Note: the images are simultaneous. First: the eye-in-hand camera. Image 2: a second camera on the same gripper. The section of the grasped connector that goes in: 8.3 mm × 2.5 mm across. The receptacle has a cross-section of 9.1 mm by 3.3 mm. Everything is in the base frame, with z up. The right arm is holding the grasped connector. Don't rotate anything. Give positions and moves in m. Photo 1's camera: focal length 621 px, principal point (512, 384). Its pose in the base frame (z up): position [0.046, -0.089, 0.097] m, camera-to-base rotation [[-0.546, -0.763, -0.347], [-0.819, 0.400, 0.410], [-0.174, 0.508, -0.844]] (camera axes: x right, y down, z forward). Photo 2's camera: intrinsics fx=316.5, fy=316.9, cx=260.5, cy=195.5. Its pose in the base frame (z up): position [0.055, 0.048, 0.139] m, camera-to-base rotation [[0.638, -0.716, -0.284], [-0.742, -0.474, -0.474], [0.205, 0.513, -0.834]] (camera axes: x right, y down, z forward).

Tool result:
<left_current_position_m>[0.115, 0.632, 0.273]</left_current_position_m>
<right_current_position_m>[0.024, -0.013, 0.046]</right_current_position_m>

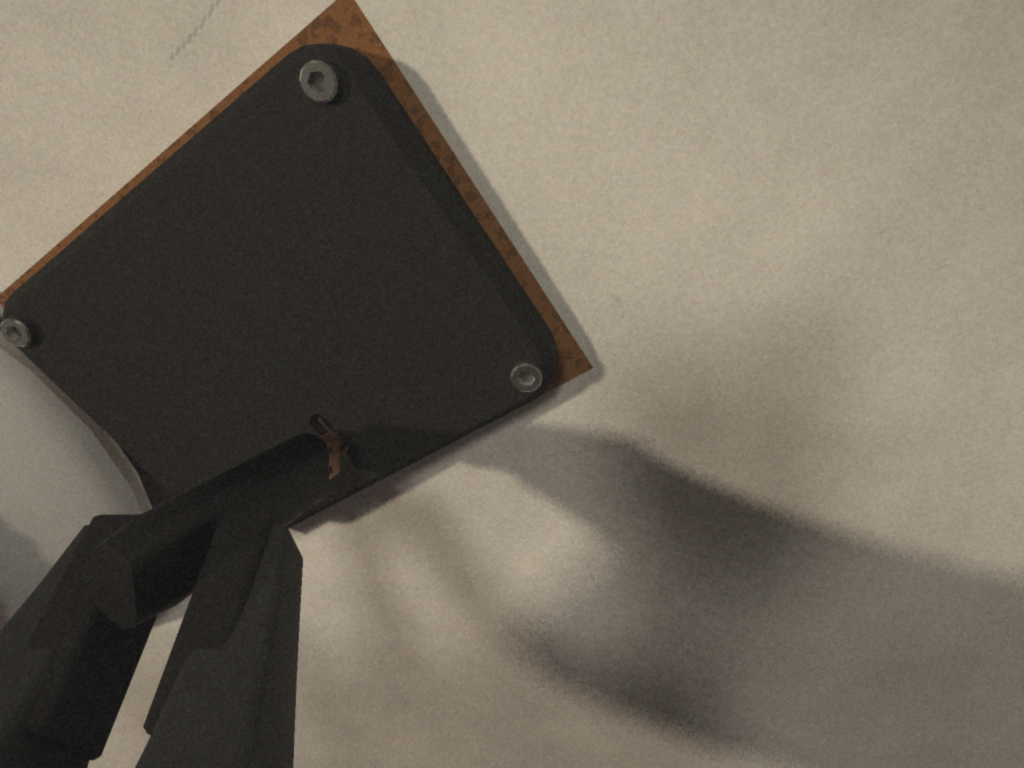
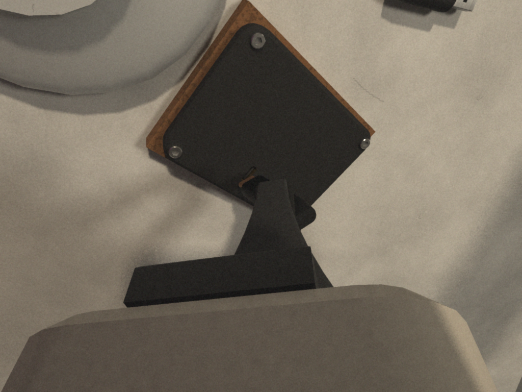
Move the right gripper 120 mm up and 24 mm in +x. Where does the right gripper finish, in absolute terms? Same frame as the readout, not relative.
[0.048, -0.013, 0.166]
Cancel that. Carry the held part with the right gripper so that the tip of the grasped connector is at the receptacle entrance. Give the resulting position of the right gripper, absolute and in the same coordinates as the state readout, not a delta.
[0.027, -0.013, 0.044]
